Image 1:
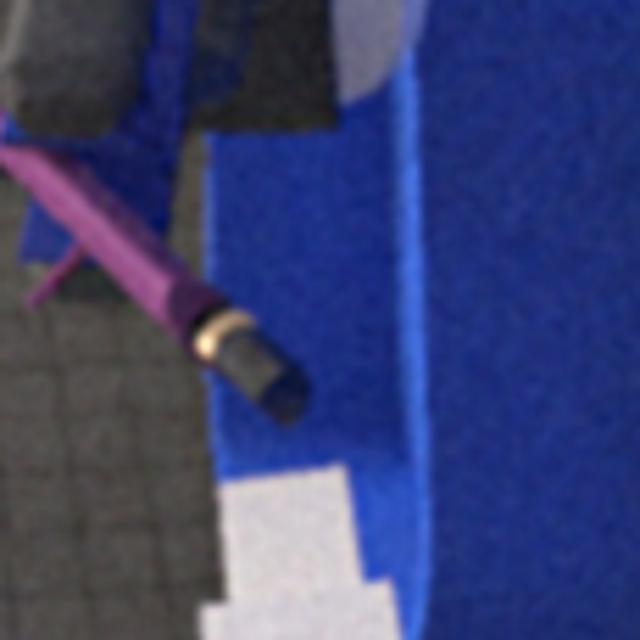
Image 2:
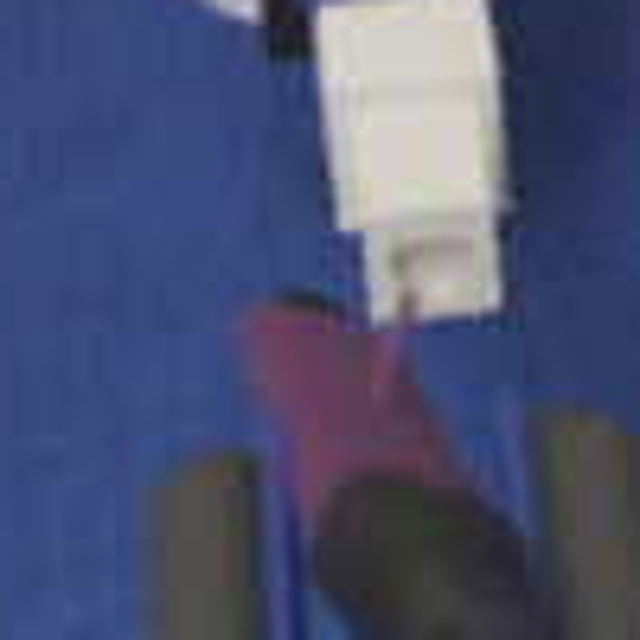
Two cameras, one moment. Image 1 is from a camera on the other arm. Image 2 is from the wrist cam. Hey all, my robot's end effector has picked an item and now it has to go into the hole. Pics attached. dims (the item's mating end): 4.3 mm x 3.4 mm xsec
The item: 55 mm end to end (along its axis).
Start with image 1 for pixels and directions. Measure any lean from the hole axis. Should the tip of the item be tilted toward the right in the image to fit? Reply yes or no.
no
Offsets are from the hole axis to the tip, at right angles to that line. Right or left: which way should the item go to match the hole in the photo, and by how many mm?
Left, 0.7 mm
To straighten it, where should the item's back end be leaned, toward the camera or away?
It should be leaned toward the camera.
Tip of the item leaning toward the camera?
Yes
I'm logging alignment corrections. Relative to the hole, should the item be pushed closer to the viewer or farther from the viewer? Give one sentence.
It should be pushed farther from the viewer.
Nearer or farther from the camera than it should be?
nearer
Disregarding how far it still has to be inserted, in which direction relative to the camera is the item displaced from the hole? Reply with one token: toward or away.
toward
